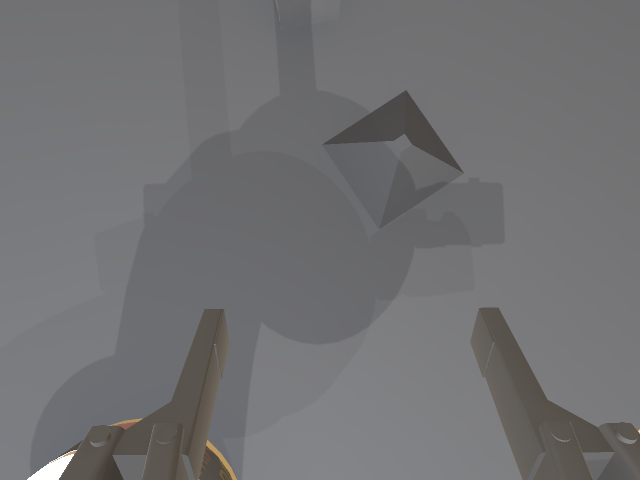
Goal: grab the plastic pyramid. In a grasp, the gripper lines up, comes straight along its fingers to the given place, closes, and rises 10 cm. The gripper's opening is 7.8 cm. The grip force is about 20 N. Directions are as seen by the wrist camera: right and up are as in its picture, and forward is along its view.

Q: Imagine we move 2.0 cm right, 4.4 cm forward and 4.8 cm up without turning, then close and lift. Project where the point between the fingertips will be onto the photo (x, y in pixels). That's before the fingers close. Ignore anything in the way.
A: (393, 188)

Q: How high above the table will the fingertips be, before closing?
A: 1.3 cm

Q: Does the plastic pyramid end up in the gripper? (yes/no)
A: no

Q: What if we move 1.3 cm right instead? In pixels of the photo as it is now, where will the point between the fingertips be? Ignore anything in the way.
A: (392, 325)

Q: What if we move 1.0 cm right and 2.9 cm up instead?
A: (382, 233)

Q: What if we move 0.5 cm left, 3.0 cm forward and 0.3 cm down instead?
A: (332, 318)

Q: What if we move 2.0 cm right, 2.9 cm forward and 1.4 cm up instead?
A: (399, 274)
